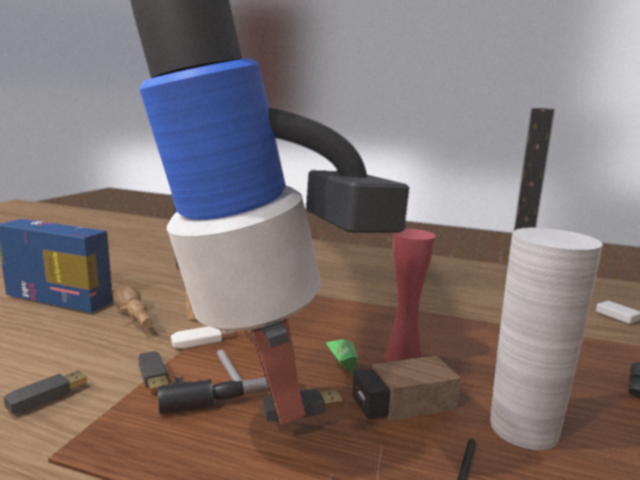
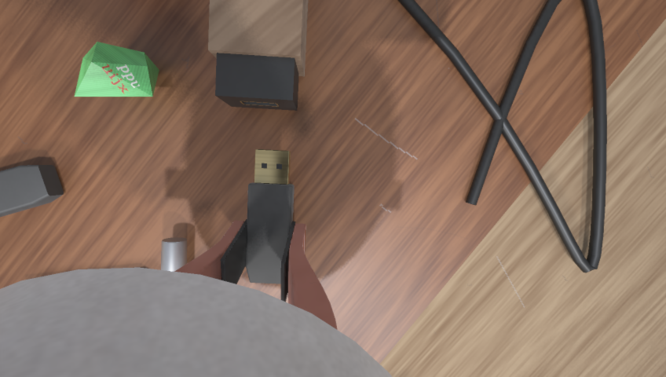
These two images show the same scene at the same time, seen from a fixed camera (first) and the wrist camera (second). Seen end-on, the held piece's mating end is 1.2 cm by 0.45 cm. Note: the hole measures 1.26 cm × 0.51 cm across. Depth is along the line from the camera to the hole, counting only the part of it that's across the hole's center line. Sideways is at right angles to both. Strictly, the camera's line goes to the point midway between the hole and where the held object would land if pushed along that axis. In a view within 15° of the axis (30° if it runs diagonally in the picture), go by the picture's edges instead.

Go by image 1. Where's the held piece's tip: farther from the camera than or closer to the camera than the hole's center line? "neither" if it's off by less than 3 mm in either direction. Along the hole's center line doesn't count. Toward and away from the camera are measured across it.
closer
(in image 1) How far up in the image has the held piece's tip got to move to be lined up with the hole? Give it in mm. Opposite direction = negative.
0
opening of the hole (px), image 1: x=360, y=394
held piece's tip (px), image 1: x=339, y=397
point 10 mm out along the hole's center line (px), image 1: x=346, y=397
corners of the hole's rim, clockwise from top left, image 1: x=357, y=386, x=364, y=396, x=364, y=403, x=356, y=392
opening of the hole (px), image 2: x=259, y=103
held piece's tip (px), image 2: x=273, y=150
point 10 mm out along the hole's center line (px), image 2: x=258, y=131
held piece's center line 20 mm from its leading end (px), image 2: x=271, y=205
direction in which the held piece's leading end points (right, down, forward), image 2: [0.05, -1.00, -0.06]
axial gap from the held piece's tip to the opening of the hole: 17 mm
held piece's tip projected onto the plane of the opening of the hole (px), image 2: x=275, y=102
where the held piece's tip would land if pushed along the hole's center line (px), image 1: x=365, y=393
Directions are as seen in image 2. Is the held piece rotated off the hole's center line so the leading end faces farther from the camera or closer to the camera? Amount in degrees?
0.1° closer
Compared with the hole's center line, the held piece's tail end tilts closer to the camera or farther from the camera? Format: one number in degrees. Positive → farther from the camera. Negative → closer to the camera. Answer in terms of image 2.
0.1
